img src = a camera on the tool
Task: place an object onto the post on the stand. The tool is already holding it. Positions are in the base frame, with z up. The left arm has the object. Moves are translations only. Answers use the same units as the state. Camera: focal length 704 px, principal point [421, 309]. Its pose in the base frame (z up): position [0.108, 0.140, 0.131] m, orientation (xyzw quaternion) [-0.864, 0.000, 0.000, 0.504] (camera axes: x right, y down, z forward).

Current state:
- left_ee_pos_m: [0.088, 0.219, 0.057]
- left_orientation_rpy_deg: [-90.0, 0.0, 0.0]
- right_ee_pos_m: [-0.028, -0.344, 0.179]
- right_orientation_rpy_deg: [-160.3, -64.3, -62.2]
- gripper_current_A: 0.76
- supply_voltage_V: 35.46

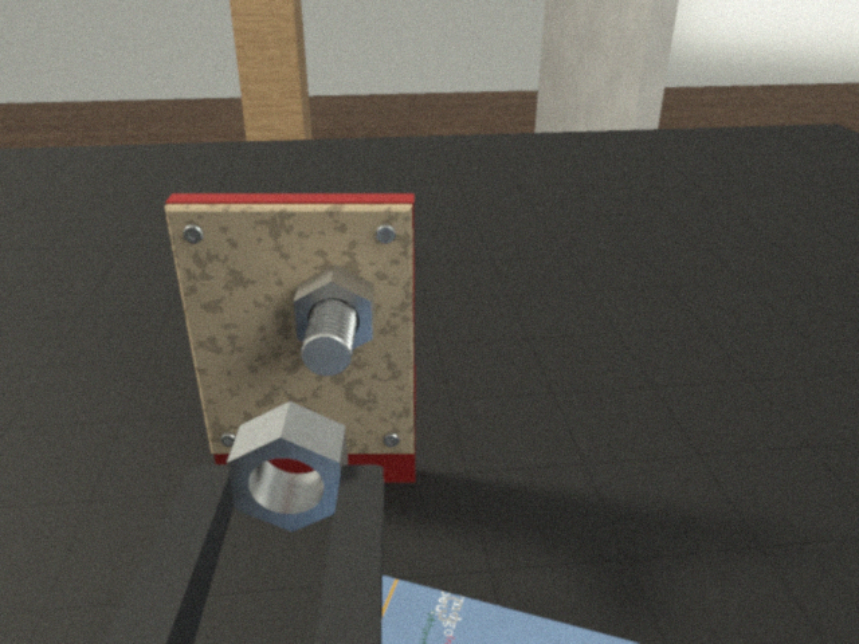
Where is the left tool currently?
[0.088, 0.219, 0.057]
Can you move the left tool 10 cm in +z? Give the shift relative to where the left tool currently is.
[0.000, 0.000, 0.100]
